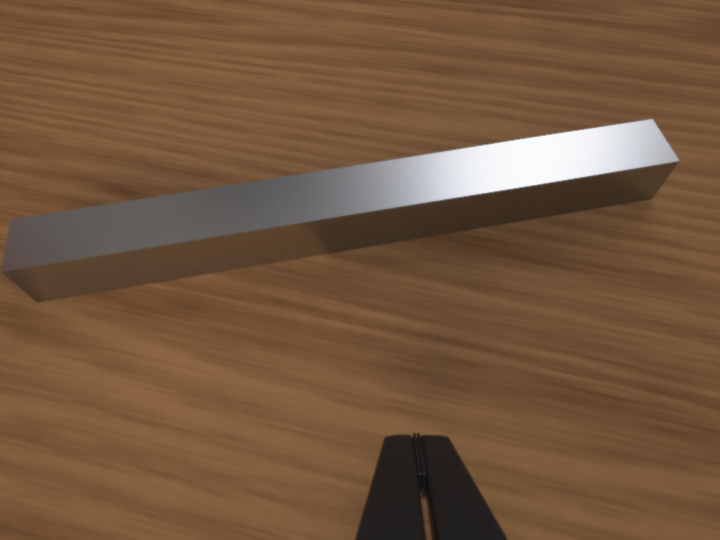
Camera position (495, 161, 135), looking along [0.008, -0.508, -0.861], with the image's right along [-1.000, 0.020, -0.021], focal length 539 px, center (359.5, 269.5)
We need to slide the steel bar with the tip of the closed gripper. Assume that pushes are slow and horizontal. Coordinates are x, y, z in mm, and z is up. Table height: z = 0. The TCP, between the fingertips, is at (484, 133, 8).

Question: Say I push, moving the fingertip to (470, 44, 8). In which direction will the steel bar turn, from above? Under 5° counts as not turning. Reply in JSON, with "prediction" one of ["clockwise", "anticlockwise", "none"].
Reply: {"prediction": "anticlockwise"}

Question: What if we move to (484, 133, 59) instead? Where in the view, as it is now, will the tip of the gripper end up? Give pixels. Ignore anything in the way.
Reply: (439, 364)
